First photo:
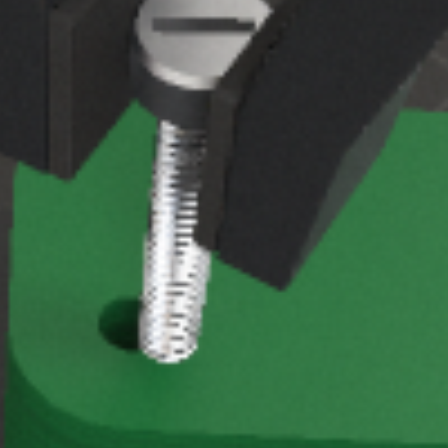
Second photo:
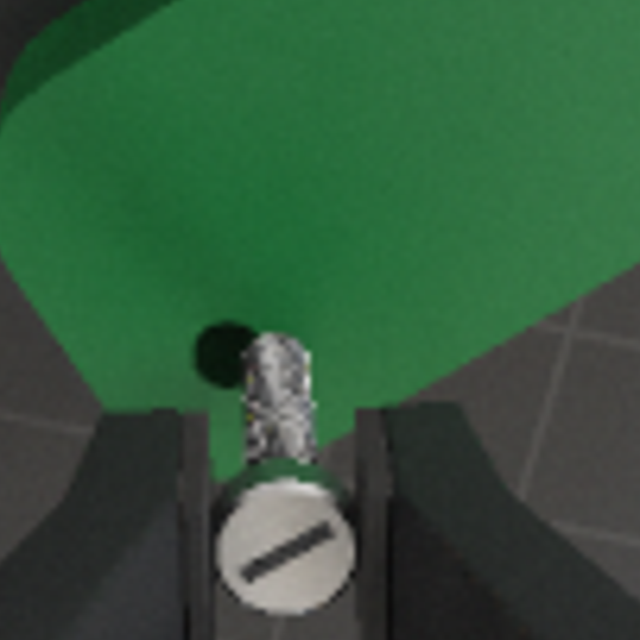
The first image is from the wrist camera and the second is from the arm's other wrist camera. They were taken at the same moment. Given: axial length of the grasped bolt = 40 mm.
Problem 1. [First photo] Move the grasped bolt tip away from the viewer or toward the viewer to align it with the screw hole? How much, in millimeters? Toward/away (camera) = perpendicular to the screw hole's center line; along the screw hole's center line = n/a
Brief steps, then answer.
The first photo: tip at [167, 339], screw hole at [131, 323]
The second photo: tip at [275, 361], screw hole at [227, 355]
Let g be the gap along the axis, d the offset away from the first photo's camera, and s the offset to the right in the first photo
s ≈ 3.8 mm
In the first photo it looks -1.0 mm out along the axis: 0.6 g + 0.8 d - 0.02 s = -1.0
In the second photo it looks 1.0 mm out along the axis: 0.33 g - 0.89 d - 0.31 s = 1.0
Solving: g = 1.2 mm, d = -2.0 mm
=> Away, 2.0 mm
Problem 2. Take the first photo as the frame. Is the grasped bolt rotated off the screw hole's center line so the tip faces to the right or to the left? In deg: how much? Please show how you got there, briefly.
Tip at [167, 339]
30 mm back along its center line: [193, 120]
If it were straight, that would be at [209, 118]
The difference has a component of 15.2 px to the left
At about 12.33 px/mm, that's 15.2 / 12.33 = 1.2 mm
Its rear end leans asin(1.2 / 30) = 2° that way, so its tip points to the right
=> Right, 2 deg
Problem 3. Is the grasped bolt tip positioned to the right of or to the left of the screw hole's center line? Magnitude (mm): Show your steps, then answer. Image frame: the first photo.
Tip at [167, 339], screw hole at [131, 323]
Gap along the axis ≈ 1.1 mm
Pushed straight in, it lands at [166, 346]
Its miss has a component of 38.8 px to the right
Scale that way ≈ 10.12 px/mm
Offset = 38.8 / 10.12 = 3.8 mm
=> Right, 3.8 mm
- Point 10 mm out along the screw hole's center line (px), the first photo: [140, 259]
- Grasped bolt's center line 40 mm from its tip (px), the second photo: [285, 552]
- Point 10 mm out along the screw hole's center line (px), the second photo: [231, 392]
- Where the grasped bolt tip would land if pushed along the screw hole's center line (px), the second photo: [274, 357]
